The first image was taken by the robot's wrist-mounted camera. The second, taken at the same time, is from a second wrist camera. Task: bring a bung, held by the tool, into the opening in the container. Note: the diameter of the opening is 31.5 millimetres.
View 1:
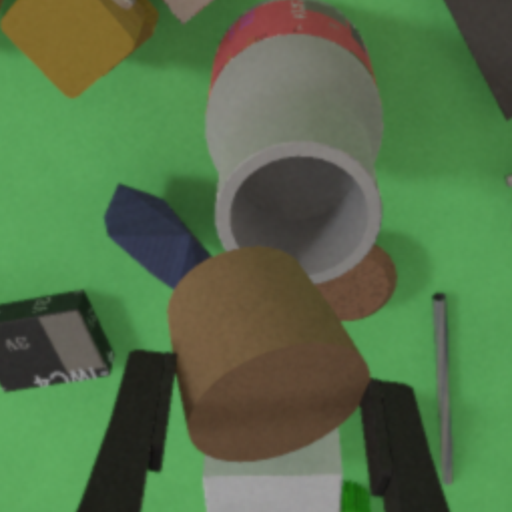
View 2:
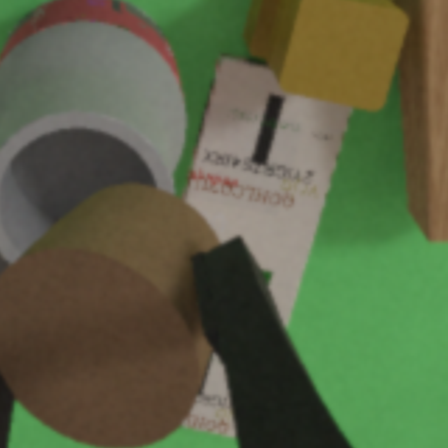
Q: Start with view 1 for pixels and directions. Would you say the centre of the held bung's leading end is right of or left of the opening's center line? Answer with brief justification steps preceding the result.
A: Leading end at [238, 301], opening at [298, 219]
Gap along the axis ≈ 34.6 mm
Pushed straight in, it lands at [243, 206]
Its miss has a component of 55.7 px left
Scale that way ≈ 4.44 px/mm
Offset = 55.7 / 4.44 = 12.5 mm
Answer: Left

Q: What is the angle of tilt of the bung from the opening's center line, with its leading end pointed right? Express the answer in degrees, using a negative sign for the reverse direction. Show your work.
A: Leading end at [238, 301]
20 mm back along its center line: [271, 382]
If it were straight, that would be at [234, 374]
The difference has a component of 36.6 px right
At about 5.85 px/mm, that's 36.6 / 5.85 = 6.3 mm
Its tail end leans asin(6.3 / 20) = 18° that way, so its leading end points left
Answer: -18

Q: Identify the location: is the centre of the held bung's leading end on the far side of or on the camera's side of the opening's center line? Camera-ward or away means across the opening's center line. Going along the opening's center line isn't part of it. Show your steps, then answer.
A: View 1: leading end at [238, 301], opening at [298, 219]
View 2: leading end at [145, 260], opening at [78, 204]
Let g be the gap along the axis, d the offset away from view 1's camera, and s the offset to the right in view 1
s ≈ -12.5 mm
In view 1 it looks 14.5 mm out along the axis: 0.53 g + 0.85 d + 0.06 s = 14.5
In view 2 it looks 8.3 mm out along the axis: 0.41 g - 0.65 d + 0.64 s = 8.3
Solving: g = 34.3 mm, d = -3.4 mm
Answer: Camera's side

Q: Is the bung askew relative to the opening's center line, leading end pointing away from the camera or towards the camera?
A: Towards
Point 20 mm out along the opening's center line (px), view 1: [301, 271]
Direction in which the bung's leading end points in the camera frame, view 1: [-0.31, -0.74, 0.60]
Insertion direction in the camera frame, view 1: [0.00, -0.66, 0.75]
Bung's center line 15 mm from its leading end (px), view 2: [113, 311]
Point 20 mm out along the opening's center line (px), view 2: [74, 250]
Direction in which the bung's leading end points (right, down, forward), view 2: [0.37, -0.31, 0.87]
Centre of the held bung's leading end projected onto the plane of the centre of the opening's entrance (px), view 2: [139, 177]
